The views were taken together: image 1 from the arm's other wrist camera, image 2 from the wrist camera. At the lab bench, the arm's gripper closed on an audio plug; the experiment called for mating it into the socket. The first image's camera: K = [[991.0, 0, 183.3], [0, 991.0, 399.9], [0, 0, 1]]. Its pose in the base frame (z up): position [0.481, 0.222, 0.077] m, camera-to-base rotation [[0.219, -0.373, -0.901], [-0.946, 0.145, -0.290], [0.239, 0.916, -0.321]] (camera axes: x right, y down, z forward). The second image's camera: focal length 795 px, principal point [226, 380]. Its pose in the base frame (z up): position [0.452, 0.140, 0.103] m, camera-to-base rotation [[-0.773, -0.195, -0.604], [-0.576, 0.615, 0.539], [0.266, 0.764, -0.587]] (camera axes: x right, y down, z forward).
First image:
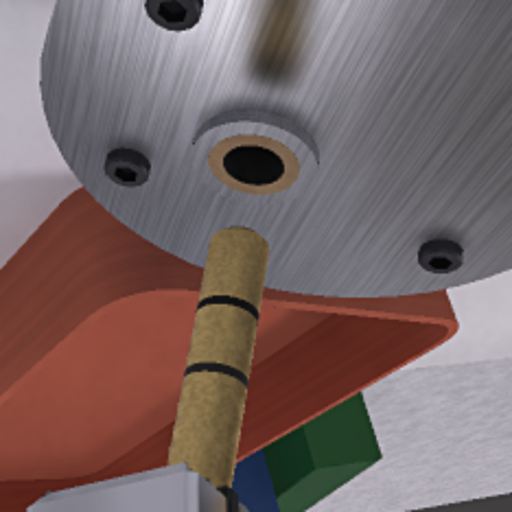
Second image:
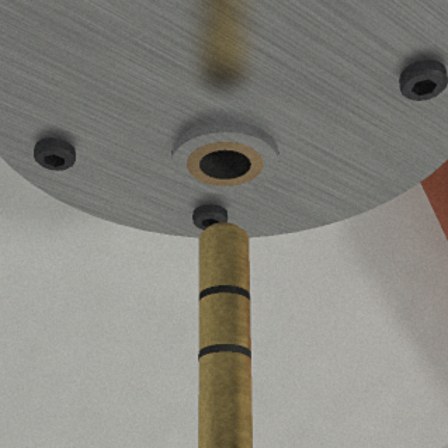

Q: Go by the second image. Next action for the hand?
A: It's lined up and straight, so slide it straight in.
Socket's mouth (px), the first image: [253, 165]
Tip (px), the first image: [240, 238]
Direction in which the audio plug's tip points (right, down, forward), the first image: [0.17, -0.90, 0.41]
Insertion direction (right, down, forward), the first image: [0.17, -0.90, 0.41]
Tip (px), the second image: [224, 231]
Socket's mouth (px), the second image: [225, 164]
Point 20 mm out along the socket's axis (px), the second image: [226, 305]
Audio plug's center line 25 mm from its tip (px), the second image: [225, 421]
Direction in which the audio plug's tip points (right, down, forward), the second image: [-0.01, -0.95, 0.32]
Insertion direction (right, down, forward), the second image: [-0.01, -0.95, 0.32]
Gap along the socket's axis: 1.0 cm
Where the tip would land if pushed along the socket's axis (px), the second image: [223, 164]
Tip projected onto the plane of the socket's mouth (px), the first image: [254, 164]
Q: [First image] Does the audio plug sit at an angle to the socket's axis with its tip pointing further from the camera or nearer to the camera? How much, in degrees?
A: 0 deg
